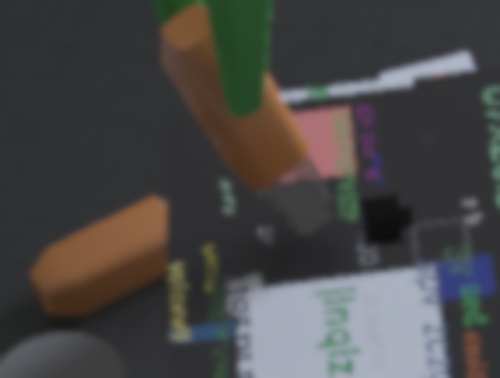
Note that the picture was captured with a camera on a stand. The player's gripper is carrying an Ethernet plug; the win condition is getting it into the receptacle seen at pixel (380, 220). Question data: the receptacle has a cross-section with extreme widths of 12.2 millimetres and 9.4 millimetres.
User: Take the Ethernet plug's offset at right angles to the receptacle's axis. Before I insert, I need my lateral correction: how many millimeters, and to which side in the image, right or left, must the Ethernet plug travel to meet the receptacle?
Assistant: 13.1 mm, right
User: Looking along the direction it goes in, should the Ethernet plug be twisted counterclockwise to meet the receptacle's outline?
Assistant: No.
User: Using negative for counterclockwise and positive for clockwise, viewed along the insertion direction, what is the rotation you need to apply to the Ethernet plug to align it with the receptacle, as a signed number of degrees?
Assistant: +29°
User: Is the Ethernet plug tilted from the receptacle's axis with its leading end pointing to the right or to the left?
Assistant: Right
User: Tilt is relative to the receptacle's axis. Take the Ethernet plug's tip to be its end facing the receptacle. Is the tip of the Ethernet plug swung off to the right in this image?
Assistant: Yes.
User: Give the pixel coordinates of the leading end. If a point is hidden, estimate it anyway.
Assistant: (303, 211)
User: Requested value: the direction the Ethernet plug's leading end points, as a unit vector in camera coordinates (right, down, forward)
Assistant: [0.28, 0.56, 0.78]
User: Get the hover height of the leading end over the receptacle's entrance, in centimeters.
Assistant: 0.53 cm
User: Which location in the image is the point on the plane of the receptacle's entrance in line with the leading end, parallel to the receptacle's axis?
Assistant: (307, 232)
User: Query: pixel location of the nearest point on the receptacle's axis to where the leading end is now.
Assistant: (377, 200)
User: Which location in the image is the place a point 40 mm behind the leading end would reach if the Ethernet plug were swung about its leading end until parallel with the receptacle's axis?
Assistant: (267, 43)
